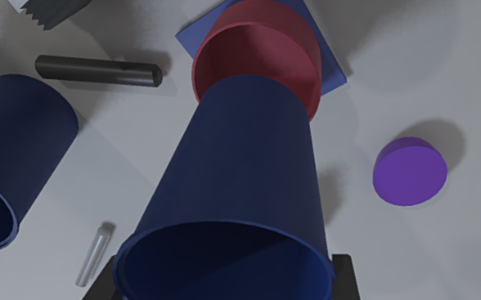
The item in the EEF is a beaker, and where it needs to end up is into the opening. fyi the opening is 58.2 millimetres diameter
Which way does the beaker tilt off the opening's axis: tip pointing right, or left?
left

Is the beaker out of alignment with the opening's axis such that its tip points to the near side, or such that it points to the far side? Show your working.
If it were straight, the beaker would be seen about 31° from end-on
It's seen about 36° from end-on
Its back end leans 36 - 31 = 5° to the far side, so its tip points to the near side
=> near side

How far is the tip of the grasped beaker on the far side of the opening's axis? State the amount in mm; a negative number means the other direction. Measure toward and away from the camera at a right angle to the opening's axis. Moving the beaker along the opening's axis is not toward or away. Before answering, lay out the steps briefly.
Tip at (254,125), opening at (257,89)
Gap along the axis ≈ 24.6 mm
Pushed straight in, it lands at (260,100)
Its miss has a component of 9.7 px to the far side
Scale that way ≈ 1.91 px/mm
Offset = 9.7 / 1.91 = 5.1 mm
=> 5.1

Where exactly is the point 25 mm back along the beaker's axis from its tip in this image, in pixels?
(249,162)

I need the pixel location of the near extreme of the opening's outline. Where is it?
(271,28)

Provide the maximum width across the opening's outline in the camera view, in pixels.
128

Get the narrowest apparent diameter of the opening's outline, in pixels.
112

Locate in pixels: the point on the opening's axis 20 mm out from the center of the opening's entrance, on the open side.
(252,109)

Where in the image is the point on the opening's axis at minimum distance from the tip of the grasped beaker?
(250,114)
